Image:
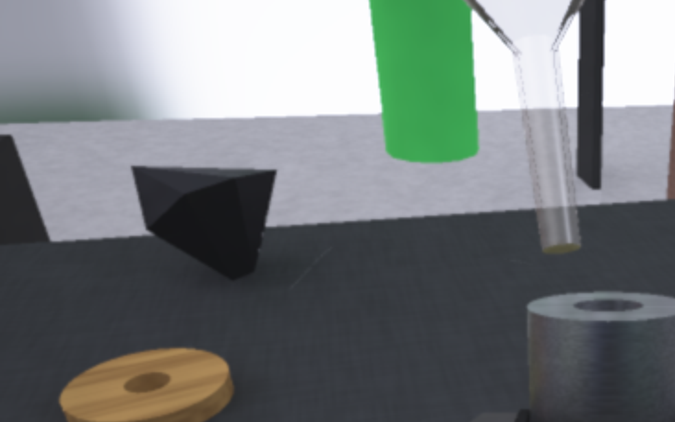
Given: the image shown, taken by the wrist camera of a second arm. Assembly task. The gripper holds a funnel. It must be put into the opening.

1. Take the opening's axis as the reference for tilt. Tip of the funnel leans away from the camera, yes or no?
No
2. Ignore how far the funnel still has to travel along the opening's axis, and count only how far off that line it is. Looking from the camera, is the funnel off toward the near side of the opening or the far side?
Far side
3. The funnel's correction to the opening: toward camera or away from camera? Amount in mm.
Toward camera, 10.8 mm.
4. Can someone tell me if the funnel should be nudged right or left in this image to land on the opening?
It should be nudged right.
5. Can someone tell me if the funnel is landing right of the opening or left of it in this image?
It's landing left of it.
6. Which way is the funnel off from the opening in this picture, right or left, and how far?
Left, 6.2 mm
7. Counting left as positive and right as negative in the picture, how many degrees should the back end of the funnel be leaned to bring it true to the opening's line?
-7°
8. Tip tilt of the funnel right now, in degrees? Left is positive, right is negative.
-7°
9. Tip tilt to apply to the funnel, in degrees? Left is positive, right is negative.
+7°
